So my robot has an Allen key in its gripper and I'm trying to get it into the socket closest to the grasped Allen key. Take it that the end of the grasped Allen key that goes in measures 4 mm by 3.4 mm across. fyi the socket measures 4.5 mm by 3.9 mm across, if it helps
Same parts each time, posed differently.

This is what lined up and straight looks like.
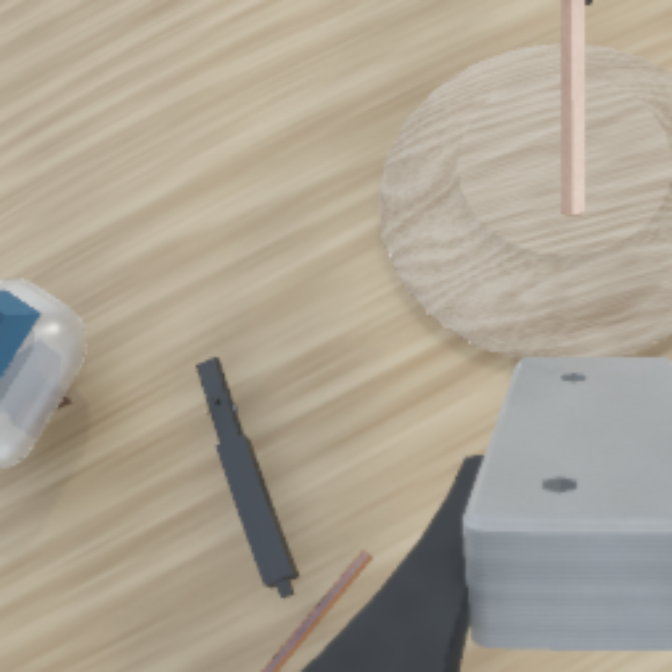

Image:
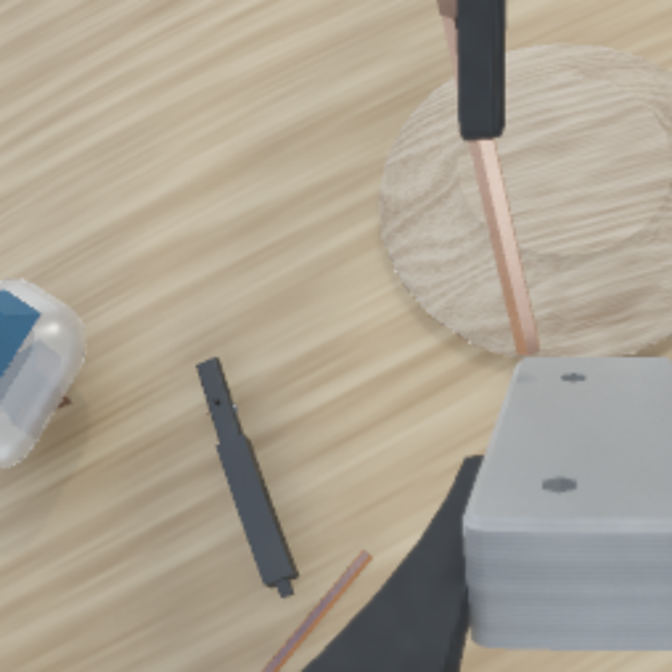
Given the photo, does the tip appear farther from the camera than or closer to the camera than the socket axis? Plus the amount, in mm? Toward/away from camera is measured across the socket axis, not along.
closer, 1.0 mm
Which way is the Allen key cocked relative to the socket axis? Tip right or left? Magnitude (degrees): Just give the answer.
right, 11°
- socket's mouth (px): [573, 377]
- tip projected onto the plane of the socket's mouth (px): [529, 380]
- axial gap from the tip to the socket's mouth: 4.5 mm

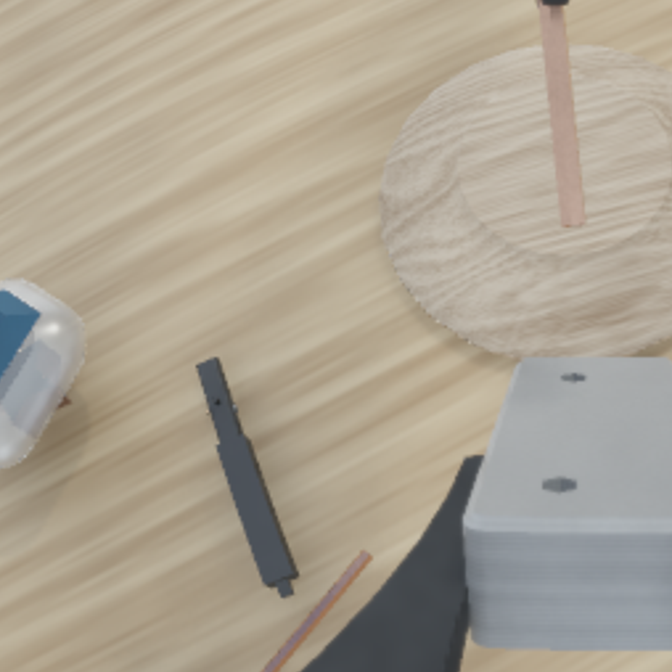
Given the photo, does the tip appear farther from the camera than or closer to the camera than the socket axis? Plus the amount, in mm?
closer, 1.7 mm
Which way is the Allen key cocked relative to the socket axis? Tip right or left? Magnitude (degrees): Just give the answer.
right, 6°
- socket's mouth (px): [573, 377]
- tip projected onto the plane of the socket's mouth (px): [574, 381]
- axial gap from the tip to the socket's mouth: 23.5 mm

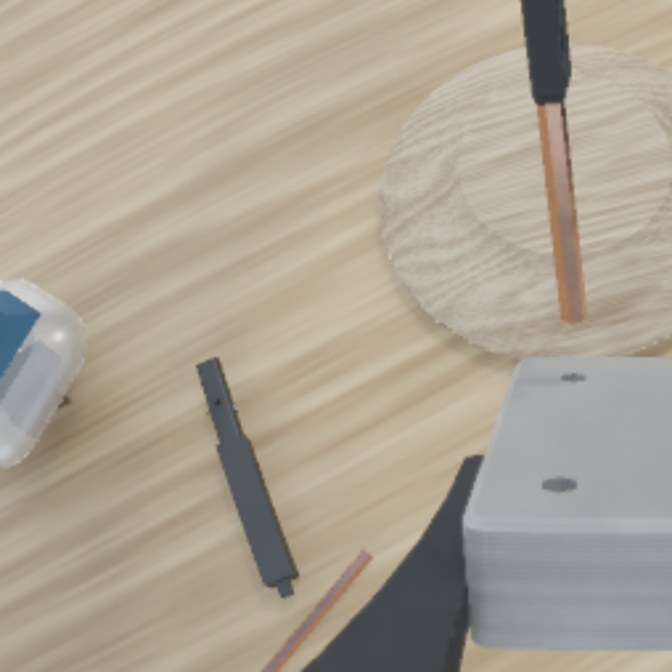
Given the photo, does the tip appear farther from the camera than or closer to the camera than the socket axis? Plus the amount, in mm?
closer, 2.9 mm
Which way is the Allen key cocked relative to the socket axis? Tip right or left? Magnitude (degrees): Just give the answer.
right, 6°
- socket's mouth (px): [573, 377]
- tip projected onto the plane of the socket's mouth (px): [574, 383]
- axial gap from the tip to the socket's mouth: 9.9 mm

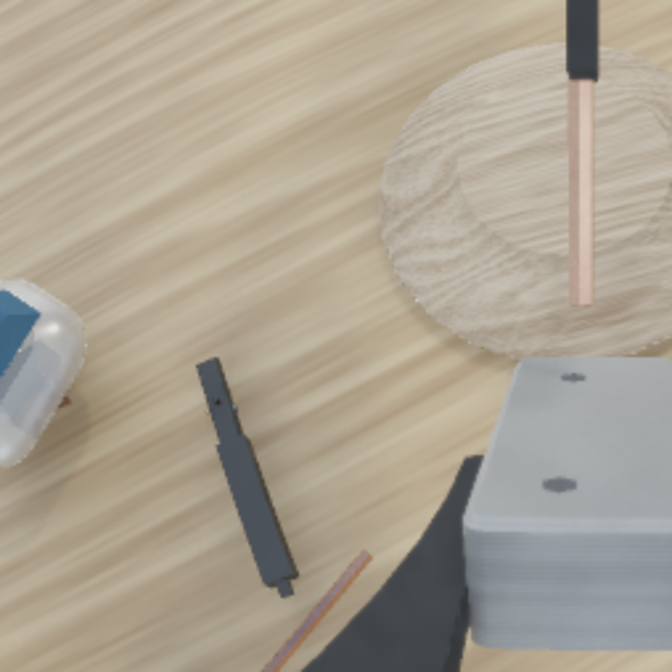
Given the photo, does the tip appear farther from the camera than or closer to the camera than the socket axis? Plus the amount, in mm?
closer, 0.4 mm
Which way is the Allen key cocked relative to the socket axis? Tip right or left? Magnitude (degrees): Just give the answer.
0°
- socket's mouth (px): [573, 377]
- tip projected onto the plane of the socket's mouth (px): [581, 378]
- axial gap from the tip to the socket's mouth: 11.7 mm

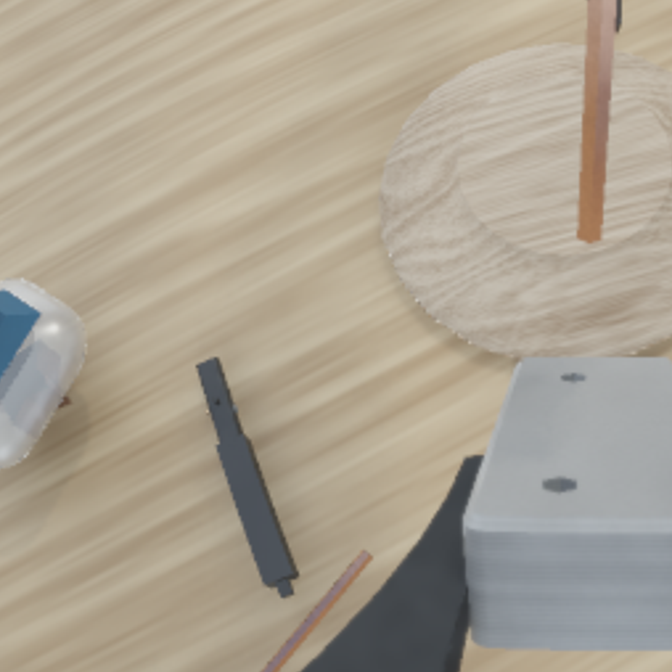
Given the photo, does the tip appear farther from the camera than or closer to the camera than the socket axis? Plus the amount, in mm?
closer, 5.7 mm
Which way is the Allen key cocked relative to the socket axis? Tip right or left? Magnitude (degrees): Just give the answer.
left, 2°
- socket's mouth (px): [573, 377]
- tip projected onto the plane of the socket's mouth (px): [589, 389]
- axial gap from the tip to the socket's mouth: 22.6 mm

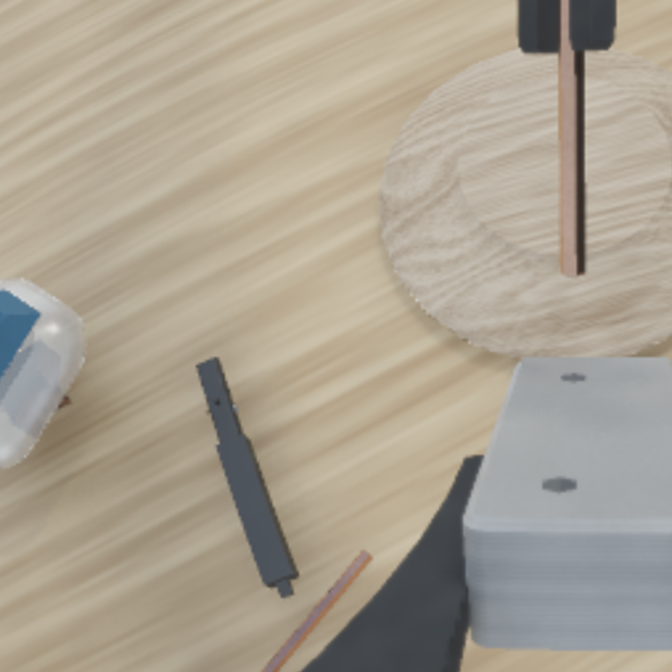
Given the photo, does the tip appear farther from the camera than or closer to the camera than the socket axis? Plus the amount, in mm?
farther, 0.1 mm
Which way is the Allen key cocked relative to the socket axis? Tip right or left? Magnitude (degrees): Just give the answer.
0°
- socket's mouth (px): [573, 377]
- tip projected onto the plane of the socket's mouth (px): [573, 377]
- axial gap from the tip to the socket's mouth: 16.0 mm
